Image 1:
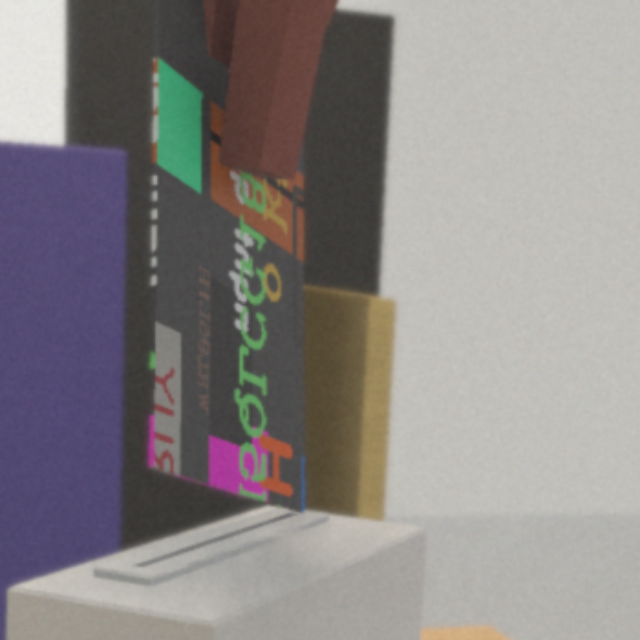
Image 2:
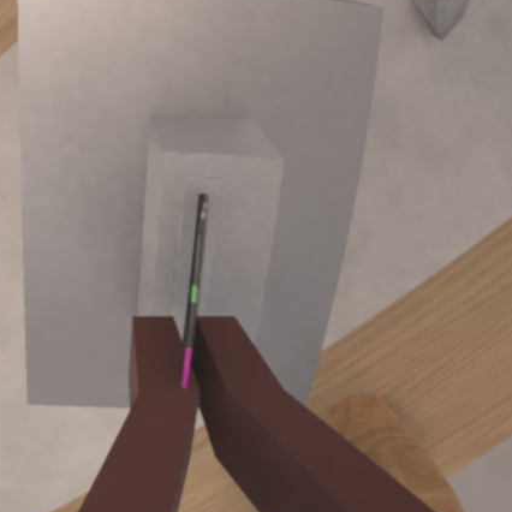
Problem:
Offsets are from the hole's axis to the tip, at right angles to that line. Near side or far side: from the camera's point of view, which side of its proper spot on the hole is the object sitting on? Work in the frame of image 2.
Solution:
Near side
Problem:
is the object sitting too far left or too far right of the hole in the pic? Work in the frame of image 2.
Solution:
too far right
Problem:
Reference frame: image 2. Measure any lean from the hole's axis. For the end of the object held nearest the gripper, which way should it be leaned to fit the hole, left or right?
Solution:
right
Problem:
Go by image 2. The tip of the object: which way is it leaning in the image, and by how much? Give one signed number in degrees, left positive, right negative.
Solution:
-5°
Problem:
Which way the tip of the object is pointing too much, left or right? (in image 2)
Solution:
It points too much to the right.
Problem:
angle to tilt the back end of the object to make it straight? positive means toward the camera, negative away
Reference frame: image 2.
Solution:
-19°
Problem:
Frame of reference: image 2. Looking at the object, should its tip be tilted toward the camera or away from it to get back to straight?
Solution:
toward
